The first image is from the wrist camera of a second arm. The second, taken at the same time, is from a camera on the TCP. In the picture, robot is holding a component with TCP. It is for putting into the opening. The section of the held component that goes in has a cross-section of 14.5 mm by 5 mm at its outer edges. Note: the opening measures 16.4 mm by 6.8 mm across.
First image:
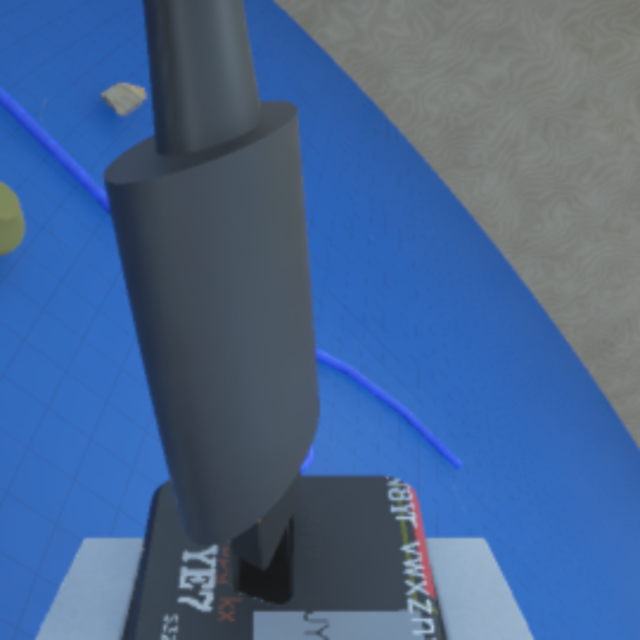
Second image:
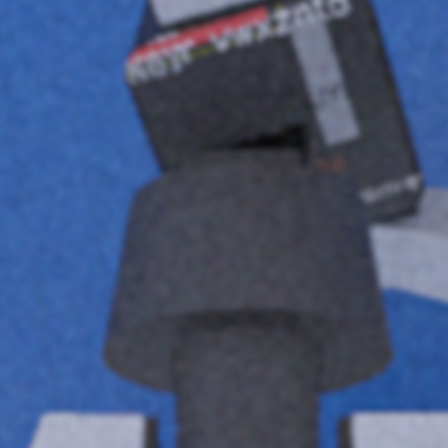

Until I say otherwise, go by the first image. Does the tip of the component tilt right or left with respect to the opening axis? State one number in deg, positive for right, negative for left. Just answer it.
5

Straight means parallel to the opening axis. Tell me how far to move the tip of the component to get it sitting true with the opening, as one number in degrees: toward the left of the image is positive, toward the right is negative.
5°

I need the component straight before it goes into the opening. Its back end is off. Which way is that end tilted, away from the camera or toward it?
Away from the camera.

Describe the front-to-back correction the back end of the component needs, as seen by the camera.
Leaning toward the camera

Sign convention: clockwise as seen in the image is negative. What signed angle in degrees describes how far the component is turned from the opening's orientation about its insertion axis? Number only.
-18

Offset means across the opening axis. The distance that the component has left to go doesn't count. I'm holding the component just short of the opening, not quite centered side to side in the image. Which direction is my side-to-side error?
Rightward.

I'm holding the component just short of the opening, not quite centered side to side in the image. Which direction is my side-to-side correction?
Leftward.
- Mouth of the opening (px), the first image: [261, 547]
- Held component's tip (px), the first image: [266, 526]
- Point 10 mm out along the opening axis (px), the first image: [259, 487]
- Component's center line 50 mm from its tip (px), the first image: [207, 91]
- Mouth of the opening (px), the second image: [260, 160]
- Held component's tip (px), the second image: [247, 165]
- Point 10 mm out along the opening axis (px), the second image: [263, 185]
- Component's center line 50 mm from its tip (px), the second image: [247, 376]
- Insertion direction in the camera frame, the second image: [-0.04, -0.50, 0.86]
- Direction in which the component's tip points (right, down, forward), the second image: [-0.02, -0.58, 0.81]
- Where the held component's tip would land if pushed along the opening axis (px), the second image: [247, 160]
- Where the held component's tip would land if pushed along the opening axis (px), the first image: [266, 536]

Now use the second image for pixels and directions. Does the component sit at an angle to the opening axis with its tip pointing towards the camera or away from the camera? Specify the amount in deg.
Towards, 6 deg

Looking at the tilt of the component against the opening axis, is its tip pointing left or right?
Right

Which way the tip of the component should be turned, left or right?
It should be turned to the left.
